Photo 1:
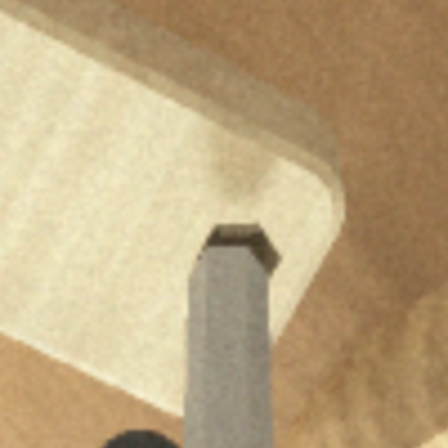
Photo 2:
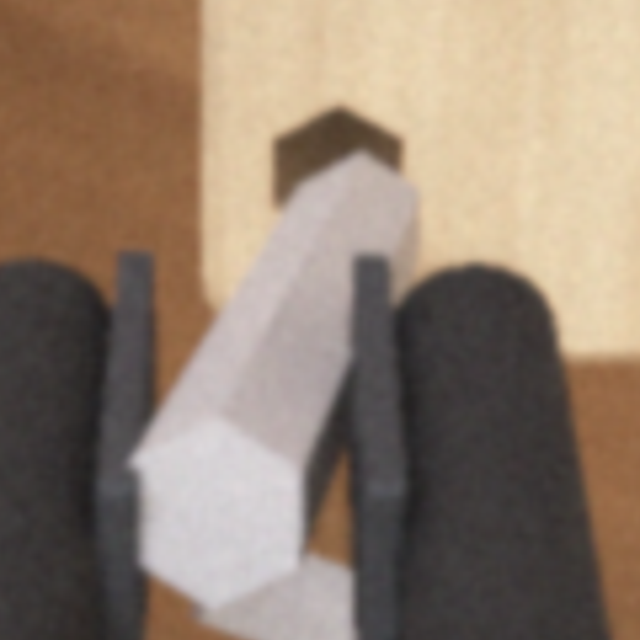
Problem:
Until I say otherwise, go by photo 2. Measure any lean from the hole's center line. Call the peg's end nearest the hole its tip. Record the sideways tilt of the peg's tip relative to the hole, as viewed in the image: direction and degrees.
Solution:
Right, 7°

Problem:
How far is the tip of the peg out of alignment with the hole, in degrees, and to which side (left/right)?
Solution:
7 degrees, right

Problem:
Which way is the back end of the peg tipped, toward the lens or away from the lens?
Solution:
Toward the lens

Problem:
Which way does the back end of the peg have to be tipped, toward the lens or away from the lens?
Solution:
Away from the lens

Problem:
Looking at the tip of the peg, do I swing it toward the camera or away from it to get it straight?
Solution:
Toward

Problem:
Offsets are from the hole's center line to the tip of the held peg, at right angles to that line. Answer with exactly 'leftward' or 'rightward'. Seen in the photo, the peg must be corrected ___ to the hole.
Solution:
leftward

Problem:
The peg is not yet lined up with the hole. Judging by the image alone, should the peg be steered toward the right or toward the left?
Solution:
Toward the left

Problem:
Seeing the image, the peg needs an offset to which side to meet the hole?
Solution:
The left
